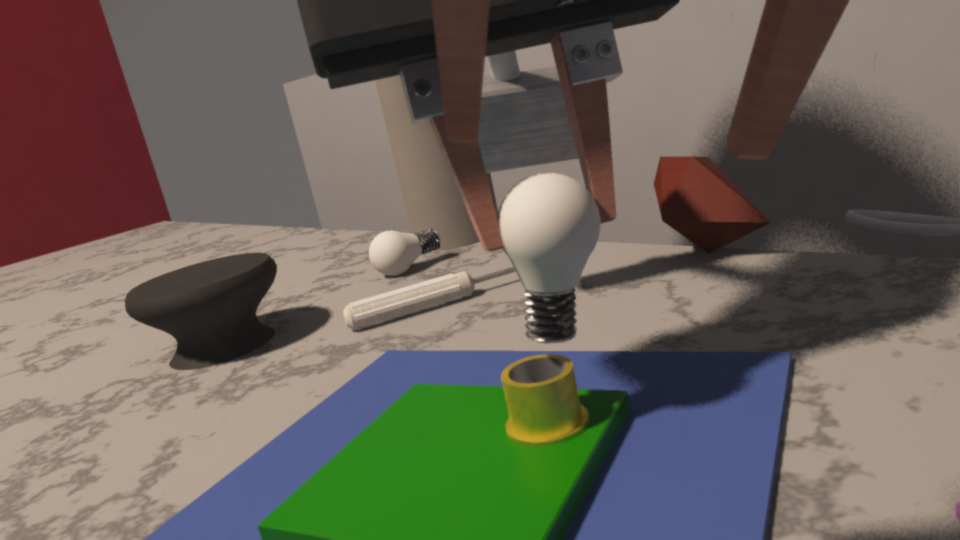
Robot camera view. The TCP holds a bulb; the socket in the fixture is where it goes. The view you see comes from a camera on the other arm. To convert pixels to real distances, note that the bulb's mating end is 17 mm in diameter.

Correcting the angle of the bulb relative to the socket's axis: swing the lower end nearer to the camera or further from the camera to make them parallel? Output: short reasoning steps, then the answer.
If it were straight, the bulb would be seen about 68° from end-on
It's seen about 70° from end-on
Its rear end leans 70 - 68 = 2° further from the camera, so its lower end points nearer to the camera
Answer: further

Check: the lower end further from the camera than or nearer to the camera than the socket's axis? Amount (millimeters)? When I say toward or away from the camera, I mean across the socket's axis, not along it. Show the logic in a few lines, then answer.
Lower end at x=551, y=335, socket at x=536, y=369
Gap along the axis ≈ 7.8 mm
Pushed straight in, it lands at x=555, y=356
Its miss has a component of 9.4 px further from the camera
Scale that way ≈ 1.26 px/mm
Offset = 9.4 / 1.26 = 7.5 mm
Answer: further, 7.5 mm

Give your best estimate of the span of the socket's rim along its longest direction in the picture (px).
58 px

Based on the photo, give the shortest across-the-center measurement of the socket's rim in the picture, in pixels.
24 px

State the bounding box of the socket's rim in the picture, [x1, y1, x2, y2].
[508, 357, 565, 383]

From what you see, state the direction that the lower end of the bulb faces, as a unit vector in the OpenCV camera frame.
[0.05, 0.97, 0.23]

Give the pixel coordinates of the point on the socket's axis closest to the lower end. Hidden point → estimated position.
x=532, y=347

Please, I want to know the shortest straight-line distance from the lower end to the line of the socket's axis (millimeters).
10.1 mm
